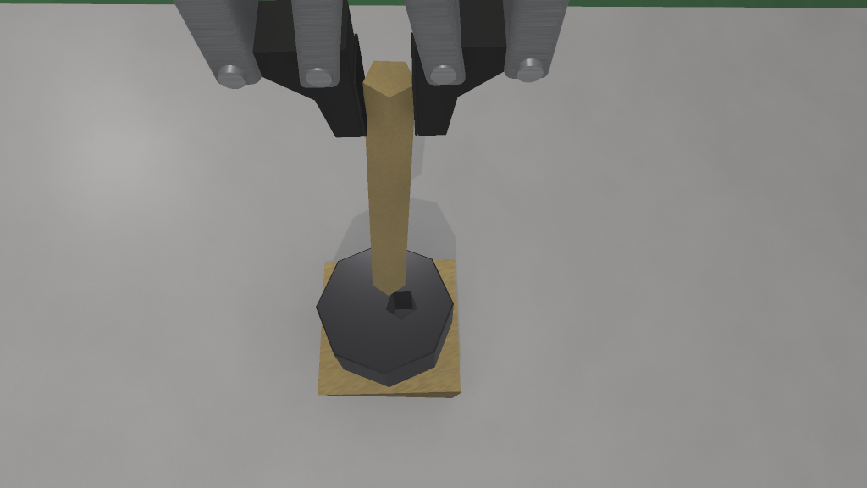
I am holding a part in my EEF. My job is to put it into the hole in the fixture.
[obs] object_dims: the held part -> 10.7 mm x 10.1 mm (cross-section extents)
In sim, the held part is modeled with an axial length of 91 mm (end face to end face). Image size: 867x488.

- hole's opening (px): (401, 304)
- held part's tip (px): (388, 280)
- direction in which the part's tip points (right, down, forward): [-0.07, 0.51, 0.86]
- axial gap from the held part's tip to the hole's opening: 35 mm
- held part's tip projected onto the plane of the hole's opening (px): (395, 311)

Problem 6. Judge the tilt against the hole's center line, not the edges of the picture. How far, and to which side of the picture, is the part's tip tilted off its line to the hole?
5.3° to the left

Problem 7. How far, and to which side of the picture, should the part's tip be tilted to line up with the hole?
5.3° to the right

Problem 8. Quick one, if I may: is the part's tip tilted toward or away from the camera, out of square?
Toward

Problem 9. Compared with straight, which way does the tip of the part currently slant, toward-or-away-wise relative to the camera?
Toward the camera

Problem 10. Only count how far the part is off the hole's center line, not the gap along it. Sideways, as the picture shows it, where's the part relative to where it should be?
Too far left

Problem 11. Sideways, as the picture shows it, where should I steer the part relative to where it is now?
Further right

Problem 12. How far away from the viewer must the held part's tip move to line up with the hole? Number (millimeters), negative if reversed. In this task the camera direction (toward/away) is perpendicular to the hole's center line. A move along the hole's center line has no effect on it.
2

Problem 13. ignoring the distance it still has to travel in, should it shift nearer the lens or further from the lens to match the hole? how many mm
further from the lens, 2 mm
